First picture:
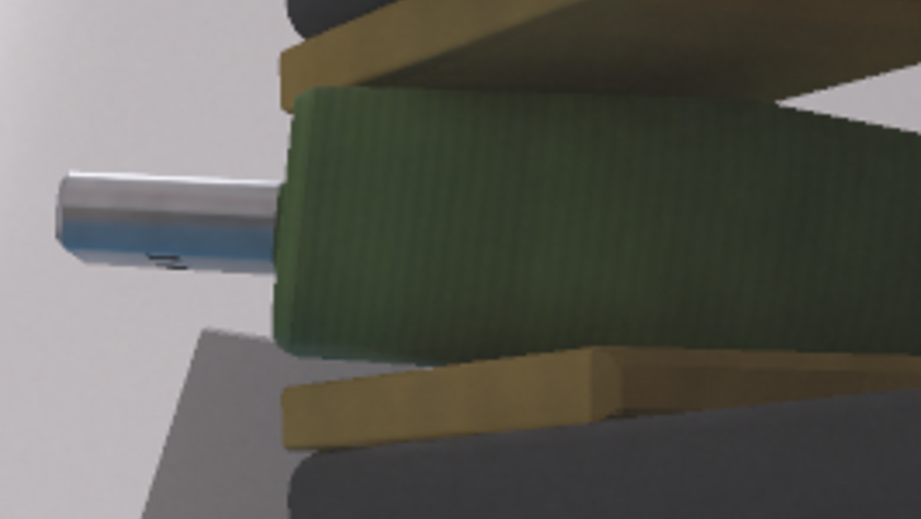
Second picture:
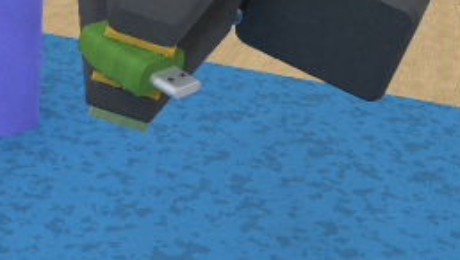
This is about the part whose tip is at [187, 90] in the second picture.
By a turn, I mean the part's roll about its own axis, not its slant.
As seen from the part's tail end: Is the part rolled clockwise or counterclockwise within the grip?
Counterclockwise

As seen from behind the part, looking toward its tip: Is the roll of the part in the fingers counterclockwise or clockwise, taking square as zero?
Counterclockwise
